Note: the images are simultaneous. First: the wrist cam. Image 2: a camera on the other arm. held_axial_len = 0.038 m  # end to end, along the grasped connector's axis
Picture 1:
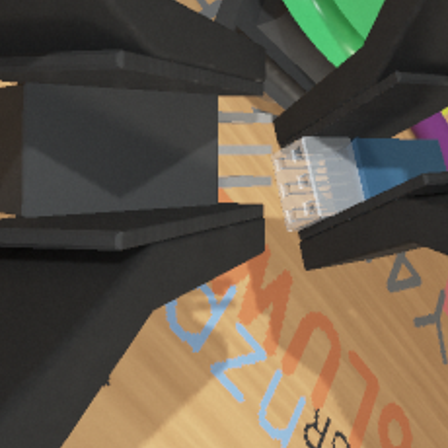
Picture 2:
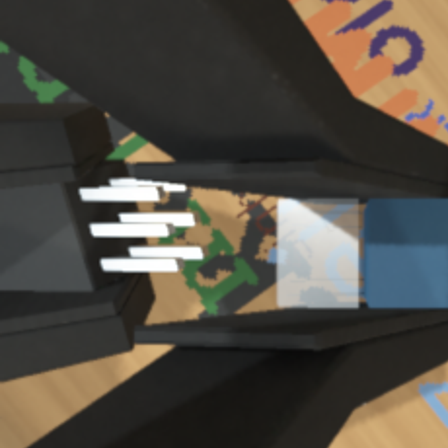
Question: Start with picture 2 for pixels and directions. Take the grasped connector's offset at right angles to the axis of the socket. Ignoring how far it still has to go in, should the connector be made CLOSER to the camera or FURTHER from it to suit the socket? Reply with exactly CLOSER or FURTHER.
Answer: FURTHER
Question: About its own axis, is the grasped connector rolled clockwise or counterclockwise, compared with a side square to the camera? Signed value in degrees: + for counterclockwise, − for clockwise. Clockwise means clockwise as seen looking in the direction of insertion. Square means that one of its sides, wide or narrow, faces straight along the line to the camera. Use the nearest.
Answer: -17
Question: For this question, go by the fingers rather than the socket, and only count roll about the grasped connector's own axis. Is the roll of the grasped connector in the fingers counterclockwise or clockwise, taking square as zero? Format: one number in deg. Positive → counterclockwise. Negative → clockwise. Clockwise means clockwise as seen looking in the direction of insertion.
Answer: 0
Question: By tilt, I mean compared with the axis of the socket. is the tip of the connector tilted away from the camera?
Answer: no
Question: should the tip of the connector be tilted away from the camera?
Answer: yes
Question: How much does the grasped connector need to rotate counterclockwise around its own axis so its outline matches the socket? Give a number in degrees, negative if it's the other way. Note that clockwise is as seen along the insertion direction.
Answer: 19
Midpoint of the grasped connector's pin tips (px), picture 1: (259, 149)
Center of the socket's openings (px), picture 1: (293, 184)
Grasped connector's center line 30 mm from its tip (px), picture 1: (72, 149)
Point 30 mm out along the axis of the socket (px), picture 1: (139, 191)
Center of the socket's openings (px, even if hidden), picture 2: (296, 253)
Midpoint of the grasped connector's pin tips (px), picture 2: (183, 223)
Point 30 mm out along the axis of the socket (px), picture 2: (107, 253)
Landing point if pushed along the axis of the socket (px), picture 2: (266, 222)
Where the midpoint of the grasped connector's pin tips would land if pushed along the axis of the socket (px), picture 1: (314, 149)
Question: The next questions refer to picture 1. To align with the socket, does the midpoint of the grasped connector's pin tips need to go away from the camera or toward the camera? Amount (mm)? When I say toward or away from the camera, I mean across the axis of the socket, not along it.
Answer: Away, 5.8 mm
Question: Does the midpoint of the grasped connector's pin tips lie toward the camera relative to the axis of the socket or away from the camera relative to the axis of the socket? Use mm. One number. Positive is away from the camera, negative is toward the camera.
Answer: -5.8
